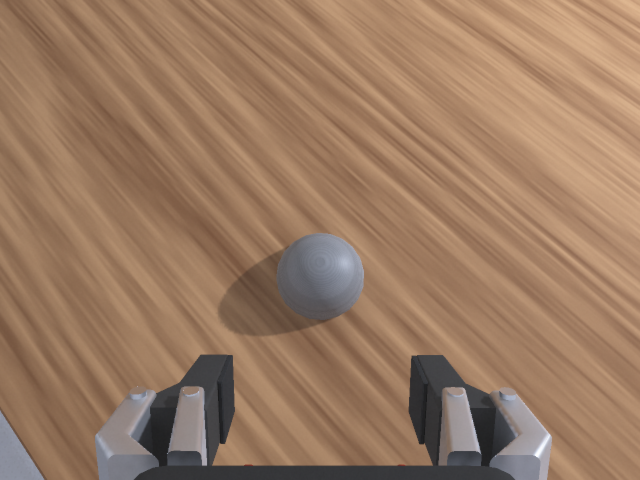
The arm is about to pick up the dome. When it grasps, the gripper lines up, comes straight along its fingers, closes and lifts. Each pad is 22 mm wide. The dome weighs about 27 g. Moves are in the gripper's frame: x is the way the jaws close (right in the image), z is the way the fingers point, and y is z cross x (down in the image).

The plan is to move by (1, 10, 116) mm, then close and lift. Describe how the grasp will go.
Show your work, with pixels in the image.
Open fingertips: (269, 299) and (372, 299)
Their height above the table: 14 mm
Way in: clear.
The fingers overlap it by 6 mm from their tips.
They meet a corner or a slope.
That's too steep for friction to hold.
Answer: It slips out of the fingers as they lift.

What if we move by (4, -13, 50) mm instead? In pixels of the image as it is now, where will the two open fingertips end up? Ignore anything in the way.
(261, 299) and (398, 300)

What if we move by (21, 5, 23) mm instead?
(297, 365) and (451, 366)
